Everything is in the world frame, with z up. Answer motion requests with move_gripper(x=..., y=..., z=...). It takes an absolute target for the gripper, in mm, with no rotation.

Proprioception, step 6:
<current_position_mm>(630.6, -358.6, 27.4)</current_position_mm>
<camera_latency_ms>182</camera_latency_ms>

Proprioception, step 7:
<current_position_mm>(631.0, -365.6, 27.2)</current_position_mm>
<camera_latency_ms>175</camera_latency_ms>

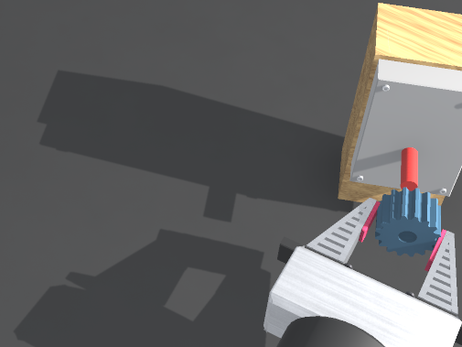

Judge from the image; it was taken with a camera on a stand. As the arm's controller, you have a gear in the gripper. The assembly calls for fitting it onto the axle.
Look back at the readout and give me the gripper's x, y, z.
(631.0, -365.6, 27.2)

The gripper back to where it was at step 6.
move_gripper(x=630.6, y=-358.6, z=27.4)

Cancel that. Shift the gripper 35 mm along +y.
move_gripper(x=631.0, y=-330.6, z=27.2)
